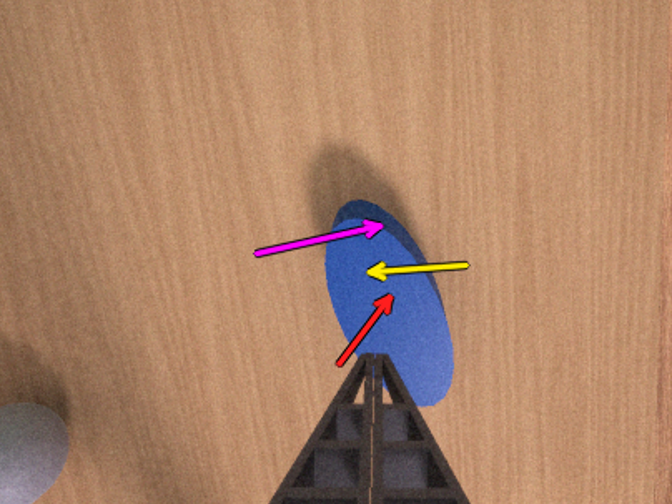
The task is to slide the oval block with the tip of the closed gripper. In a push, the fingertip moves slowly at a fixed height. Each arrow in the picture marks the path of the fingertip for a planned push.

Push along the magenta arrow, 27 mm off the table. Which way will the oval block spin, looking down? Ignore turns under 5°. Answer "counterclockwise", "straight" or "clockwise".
clockwise
